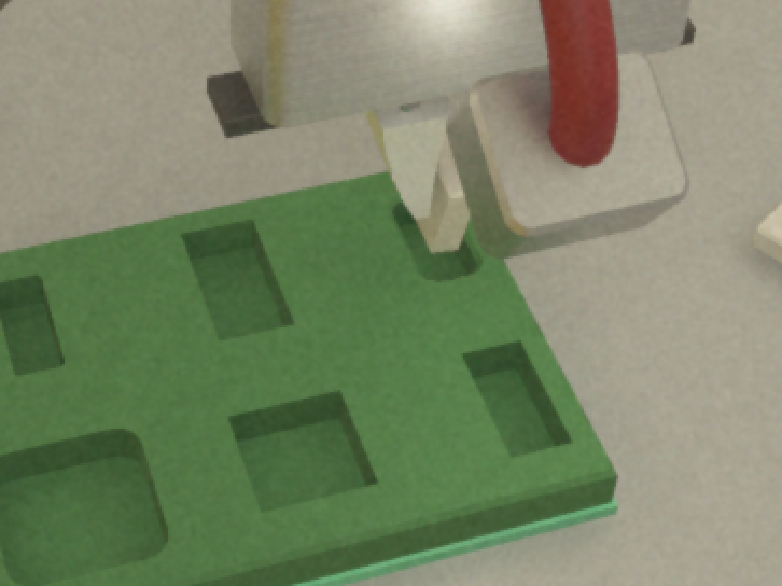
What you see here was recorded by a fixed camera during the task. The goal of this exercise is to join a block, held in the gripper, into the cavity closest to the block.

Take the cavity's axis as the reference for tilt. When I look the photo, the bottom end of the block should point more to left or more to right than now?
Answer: right
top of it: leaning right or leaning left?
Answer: right
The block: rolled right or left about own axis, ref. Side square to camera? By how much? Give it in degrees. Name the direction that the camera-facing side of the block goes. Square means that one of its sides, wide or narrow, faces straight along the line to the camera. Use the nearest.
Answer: 34° right
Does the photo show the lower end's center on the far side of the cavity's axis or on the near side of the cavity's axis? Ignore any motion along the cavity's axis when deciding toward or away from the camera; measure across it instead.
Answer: near side
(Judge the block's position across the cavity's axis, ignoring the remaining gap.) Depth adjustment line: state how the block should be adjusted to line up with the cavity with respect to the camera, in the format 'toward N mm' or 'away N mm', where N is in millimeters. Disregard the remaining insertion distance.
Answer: away 7.6 mm
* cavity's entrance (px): (434, 234)
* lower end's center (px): (428, 221)
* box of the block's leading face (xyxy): [403, 190, 454, 253]
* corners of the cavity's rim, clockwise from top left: (388, 201), (441, 189), (482, 269), (427, 281)
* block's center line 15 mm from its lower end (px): (442, 182)
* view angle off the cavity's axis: 43°
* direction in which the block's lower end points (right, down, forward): [-0.17, 0.71, 0.68]
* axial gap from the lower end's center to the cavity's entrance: 13.0 mm
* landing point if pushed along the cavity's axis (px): (425, 254)
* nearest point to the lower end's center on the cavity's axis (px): (437, 201)
